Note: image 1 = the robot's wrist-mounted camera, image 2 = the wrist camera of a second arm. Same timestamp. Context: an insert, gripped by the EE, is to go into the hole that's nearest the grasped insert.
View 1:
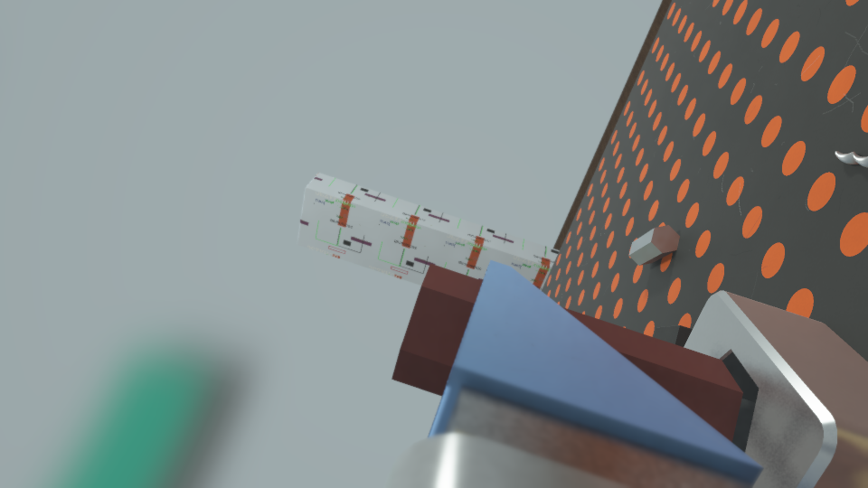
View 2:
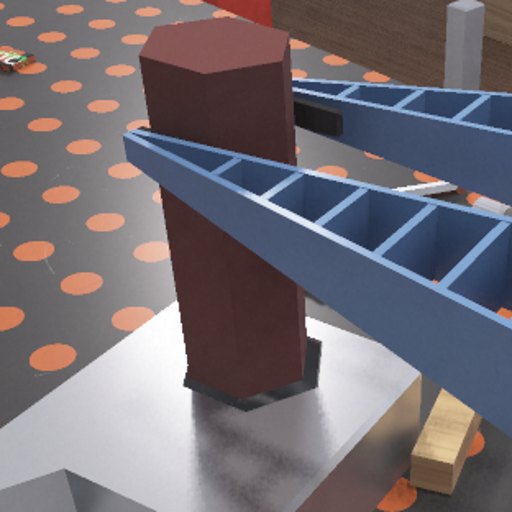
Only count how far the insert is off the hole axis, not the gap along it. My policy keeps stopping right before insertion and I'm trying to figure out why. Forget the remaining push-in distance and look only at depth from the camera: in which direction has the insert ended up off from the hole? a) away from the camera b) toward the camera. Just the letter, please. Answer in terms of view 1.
a
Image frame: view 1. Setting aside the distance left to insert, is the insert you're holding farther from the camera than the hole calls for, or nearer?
Farther
